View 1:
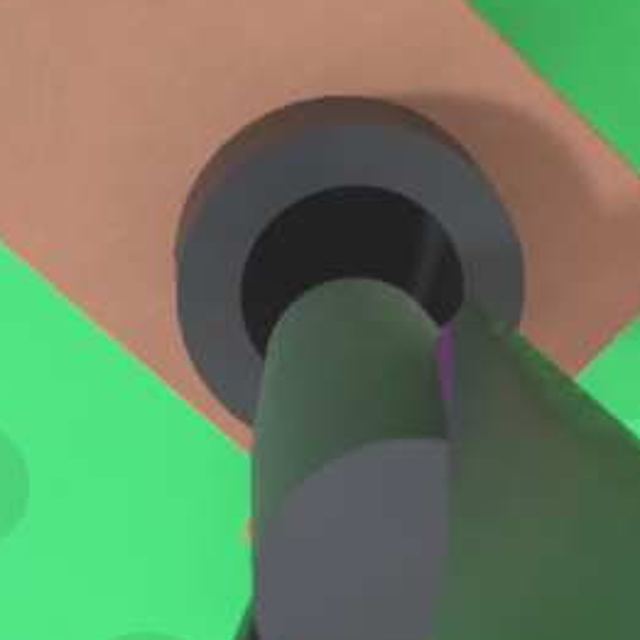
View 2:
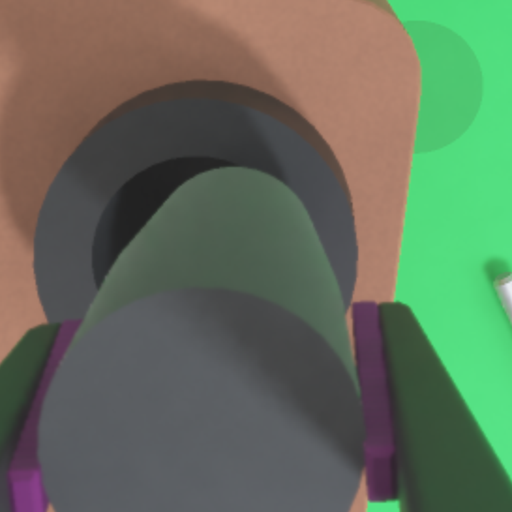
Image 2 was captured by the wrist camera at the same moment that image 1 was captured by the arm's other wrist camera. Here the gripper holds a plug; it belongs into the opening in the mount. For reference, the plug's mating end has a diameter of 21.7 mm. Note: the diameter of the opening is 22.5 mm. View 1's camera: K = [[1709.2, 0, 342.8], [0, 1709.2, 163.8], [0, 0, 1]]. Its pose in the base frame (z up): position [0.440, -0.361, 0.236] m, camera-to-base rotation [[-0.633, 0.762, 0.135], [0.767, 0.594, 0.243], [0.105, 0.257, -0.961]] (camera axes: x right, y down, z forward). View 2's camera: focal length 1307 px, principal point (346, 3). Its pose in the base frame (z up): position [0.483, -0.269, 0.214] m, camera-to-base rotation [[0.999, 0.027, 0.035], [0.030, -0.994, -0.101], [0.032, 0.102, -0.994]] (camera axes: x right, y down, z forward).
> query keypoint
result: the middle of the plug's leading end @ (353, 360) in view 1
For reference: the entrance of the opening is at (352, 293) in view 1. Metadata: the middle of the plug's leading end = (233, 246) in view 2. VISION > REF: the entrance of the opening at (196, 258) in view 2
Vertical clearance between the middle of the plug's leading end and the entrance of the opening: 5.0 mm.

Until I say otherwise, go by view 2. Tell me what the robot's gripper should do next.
Shift the plug 3.6 mm left and 3.7 mm away from the camera. Then slide it straight in.
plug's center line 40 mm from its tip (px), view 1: (401, 551)
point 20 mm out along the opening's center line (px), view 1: (377, 367)
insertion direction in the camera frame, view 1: [-0.11, -0.26, 0.96]
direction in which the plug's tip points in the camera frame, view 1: [-0.08, -0.25, 0.96]
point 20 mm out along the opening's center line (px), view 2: (178, 321)
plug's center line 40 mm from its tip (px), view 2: (207, 412)
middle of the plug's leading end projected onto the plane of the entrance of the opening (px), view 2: (236, 232)
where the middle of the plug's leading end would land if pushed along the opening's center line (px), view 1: (347, 341)
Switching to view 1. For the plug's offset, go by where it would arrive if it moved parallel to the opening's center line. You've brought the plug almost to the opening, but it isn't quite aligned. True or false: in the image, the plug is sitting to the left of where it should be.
True
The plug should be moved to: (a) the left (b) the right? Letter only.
b
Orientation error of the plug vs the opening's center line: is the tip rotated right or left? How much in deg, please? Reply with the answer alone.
right, 1°
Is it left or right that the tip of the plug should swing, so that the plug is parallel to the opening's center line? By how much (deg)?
left, 1°
